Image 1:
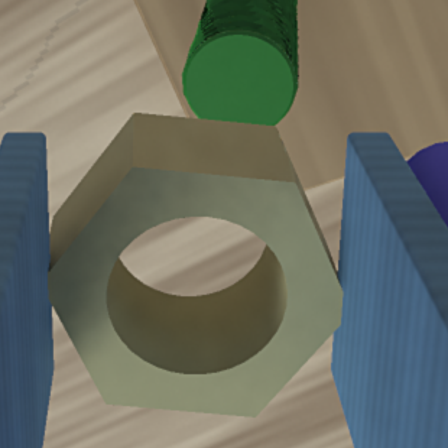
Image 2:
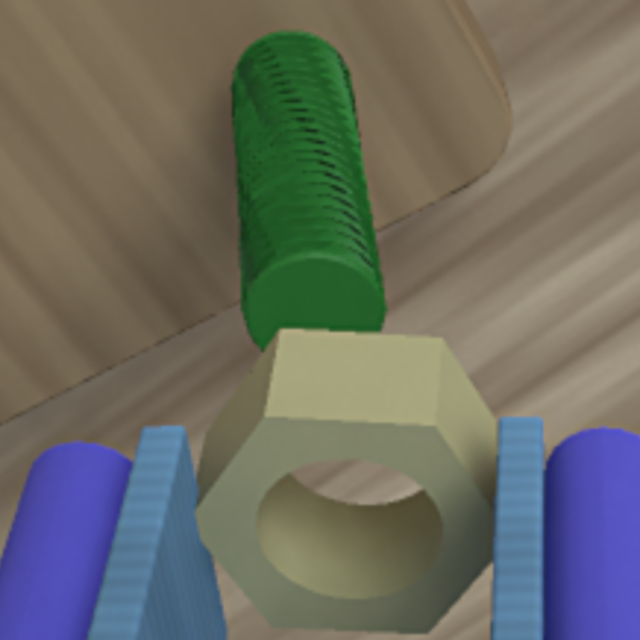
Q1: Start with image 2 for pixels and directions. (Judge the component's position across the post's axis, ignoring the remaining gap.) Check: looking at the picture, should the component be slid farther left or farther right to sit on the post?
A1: Farther left
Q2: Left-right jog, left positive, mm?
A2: 2.1 mm
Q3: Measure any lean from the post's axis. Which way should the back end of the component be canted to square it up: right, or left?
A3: It should be canted right.
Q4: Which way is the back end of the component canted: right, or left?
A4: It's canted left.
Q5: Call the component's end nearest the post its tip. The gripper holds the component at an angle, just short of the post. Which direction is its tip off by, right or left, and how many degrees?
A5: Right, 9 degrees
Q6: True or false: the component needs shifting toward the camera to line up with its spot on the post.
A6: False
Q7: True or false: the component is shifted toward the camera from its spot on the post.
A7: True
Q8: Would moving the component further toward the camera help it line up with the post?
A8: No
